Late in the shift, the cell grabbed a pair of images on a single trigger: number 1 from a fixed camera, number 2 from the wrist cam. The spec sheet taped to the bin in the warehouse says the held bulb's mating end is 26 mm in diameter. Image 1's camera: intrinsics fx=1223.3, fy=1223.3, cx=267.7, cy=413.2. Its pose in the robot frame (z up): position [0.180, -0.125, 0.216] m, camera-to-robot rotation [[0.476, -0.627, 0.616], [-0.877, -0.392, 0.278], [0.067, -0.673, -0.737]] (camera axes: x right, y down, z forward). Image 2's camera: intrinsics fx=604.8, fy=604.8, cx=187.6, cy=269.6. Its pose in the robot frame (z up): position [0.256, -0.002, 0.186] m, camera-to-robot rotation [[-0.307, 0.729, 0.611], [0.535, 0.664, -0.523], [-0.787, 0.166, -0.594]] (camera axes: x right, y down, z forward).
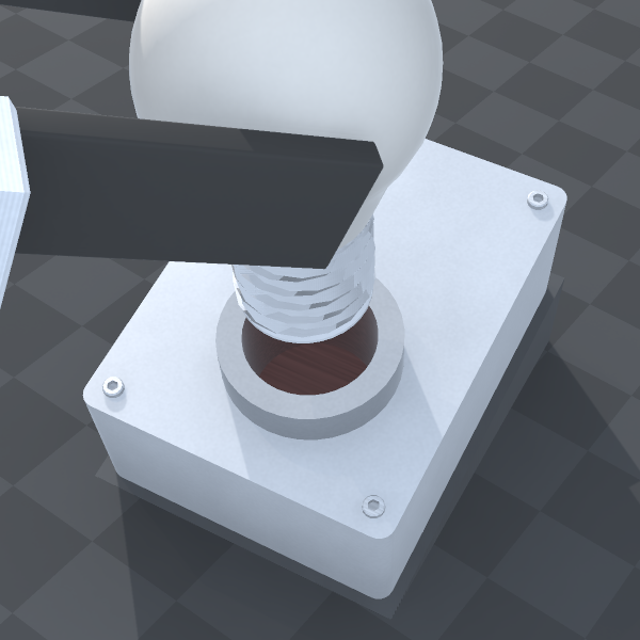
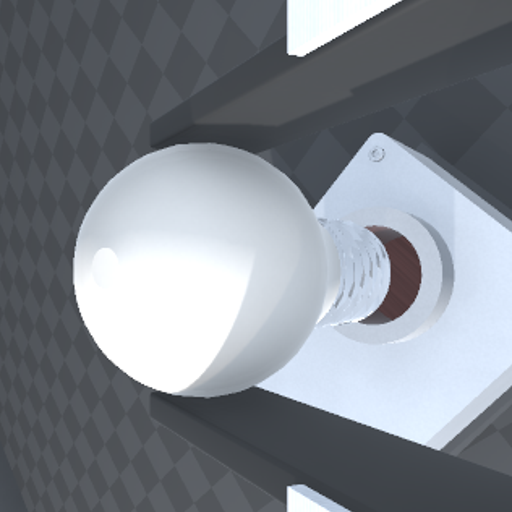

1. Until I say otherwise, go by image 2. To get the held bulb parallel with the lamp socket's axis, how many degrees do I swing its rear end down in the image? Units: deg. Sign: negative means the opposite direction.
-2.6
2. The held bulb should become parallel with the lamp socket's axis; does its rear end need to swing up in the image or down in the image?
up
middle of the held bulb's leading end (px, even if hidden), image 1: (305, 288)
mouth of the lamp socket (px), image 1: (309, 335)
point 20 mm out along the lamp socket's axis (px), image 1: (304, 278)
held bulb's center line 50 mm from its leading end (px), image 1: (287, 91)
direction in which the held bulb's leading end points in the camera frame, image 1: [0.08, 0.50, 0.86]
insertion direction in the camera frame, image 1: [0.08, 0.46, 0.89]
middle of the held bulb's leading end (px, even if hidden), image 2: (343, 272)
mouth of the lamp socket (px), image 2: (371, 275)
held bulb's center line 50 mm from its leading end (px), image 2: (216, 270)
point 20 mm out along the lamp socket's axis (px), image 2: (336, 270)
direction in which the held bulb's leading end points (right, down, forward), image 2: [0.67, 0.01, 0.74]
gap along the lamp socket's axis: 16.1 mm
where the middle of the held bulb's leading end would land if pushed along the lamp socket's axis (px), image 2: (371, 276)
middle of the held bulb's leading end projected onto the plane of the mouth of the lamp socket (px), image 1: (309, 333)
